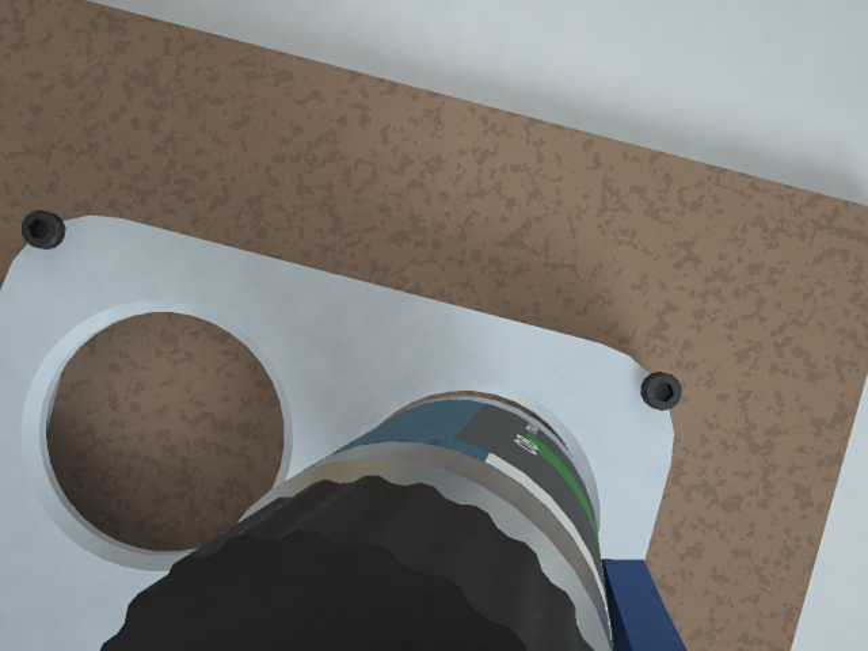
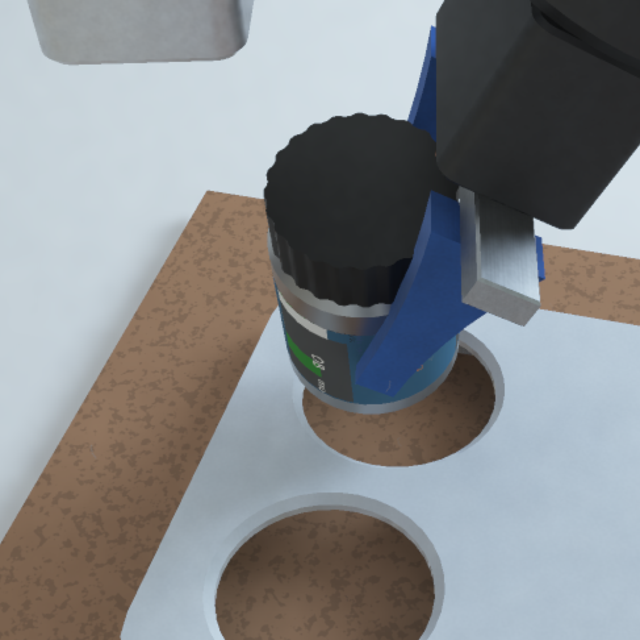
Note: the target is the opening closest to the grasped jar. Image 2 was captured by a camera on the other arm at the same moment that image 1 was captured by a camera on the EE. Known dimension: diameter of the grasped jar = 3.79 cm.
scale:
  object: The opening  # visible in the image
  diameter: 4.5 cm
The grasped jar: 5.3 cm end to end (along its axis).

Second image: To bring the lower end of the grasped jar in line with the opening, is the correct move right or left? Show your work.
Leading end at (373, 343), opening at (398, 387)
Gap along the axis ≈ 14.3 mm
Pushed straight in, it lands at (375, 388)
Its miss has a component of 22.7 px left
Scale that way ≈ 4.34 px/mm
Offset = 22.7 / 4.34 = 5.2 mm
So: Right
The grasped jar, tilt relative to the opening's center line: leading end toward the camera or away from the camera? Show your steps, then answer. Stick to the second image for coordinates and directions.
If it were straight, the grasped jar would be seen about 46° from end-on
It's seen about 32° from end-on
Its back end leans 46 - 32 = 14° toward the camera, so its leading end points away from the camera
So: Away
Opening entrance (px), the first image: (464, 516)
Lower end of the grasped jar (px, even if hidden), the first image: (467, 516)
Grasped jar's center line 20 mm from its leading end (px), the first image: (438, 575)
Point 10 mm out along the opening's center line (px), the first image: (467, 538)
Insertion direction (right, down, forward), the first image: [0.00, -0.02, 1.00]
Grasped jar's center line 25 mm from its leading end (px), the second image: (368, 277)
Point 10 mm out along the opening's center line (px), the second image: (397, 356)
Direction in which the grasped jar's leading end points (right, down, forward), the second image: [0.02, 0.44, 0.90]
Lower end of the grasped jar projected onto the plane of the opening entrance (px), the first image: (463, 487)
